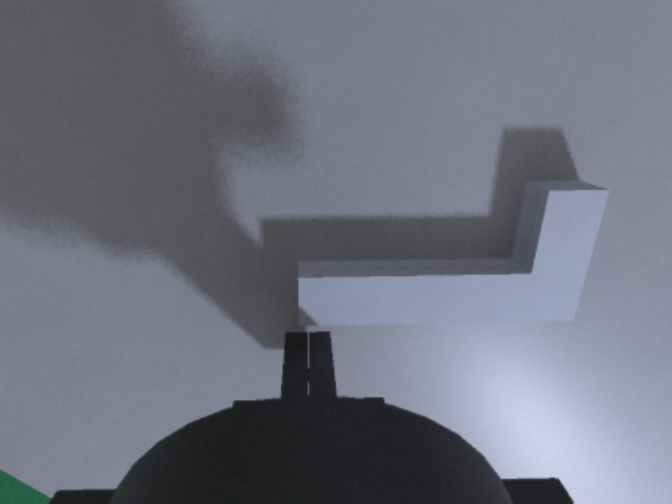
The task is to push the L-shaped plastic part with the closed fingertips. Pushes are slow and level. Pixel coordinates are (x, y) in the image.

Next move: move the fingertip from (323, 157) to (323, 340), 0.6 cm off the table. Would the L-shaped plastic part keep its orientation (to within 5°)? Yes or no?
No

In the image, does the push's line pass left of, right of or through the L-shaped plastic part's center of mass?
Left of it

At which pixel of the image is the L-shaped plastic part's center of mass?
(460, 276)

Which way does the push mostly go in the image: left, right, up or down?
down
